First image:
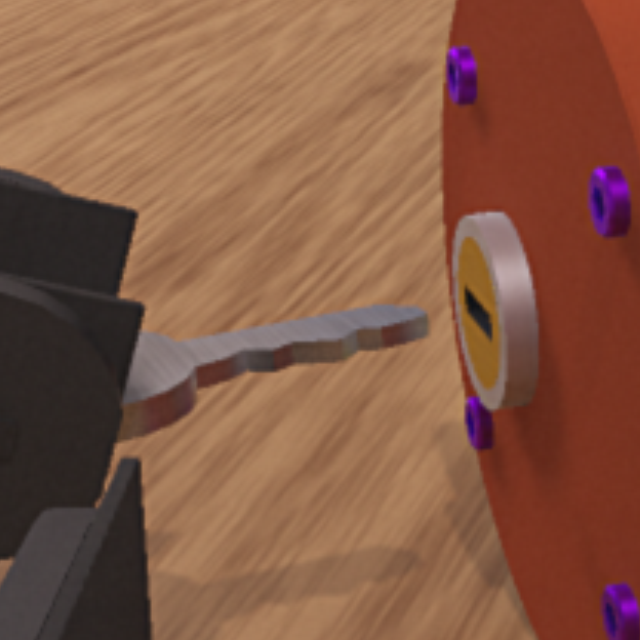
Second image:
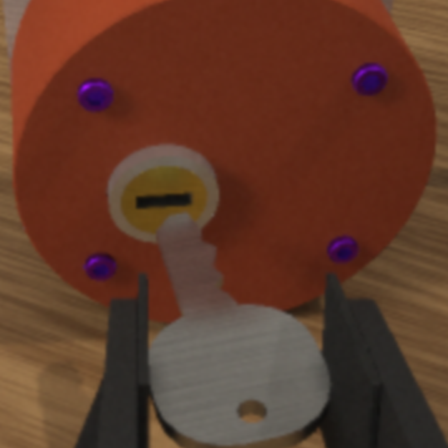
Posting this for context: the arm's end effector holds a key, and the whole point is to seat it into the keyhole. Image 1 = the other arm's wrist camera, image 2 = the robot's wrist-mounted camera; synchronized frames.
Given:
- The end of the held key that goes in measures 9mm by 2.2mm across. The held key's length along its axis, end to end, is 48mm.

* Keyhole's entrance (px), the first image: (478, 313)
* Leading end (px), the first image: (424, 321)
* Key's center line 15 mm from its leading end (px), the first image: (271, 350)
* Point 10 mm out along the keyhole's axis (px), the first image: (377, 327)
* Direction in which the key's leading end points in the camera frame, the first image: [0.92, -0.17, 0.36]
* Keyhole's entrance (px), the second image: (164, 200)
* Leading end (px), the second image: (178, 219)
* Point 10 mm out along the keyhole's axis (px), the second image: (171, 238)
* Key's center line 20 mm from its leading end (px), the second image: (209, 302)
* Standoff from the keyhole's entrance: 6 mm
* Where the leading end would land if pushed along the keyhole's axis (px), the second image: (174, 197)
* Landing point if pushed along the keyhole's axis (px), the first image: (483, 313)
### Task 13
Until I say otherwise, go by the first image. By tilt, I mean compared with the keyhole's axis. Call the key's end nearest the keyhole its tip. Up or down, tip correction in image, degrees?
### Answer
Down 3°
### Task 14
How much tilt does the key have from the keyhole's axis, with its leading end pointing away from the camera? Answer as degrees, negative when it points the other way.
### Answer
5
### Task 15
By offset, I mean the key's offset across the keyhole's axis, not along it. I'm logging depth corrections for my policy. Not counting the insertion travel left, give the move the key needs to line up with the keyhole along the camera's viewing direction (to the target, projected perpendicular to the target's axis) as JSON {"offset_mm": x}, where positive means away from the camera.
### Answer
{"offset_mm": 2}
